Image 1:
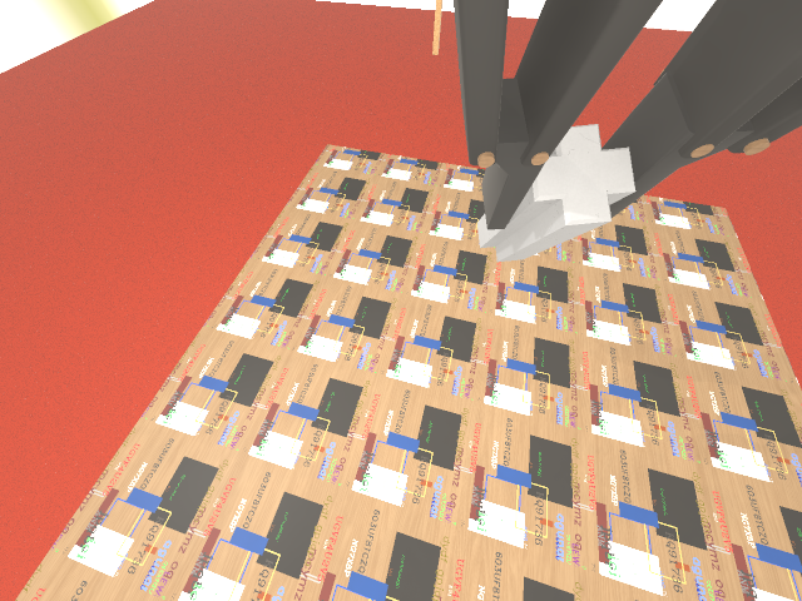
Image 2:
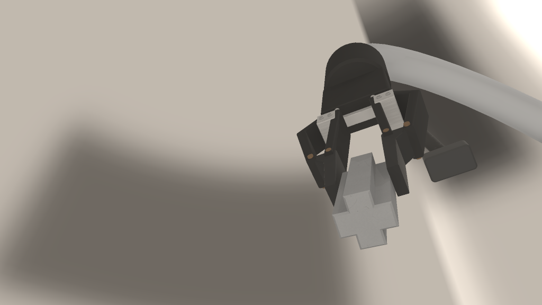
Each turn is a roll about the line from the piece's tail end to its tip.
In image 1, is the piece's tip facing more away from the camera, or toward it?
away
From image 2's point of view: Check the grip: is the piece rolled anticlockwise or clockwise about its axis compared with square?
clockwise
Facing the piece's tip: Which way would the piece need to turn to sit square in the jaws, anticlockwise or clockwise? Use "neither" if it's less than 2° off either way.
anticlockwise
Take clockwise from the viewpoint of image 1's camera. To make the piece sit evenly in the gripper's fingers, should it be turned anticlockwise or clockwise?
clockwise
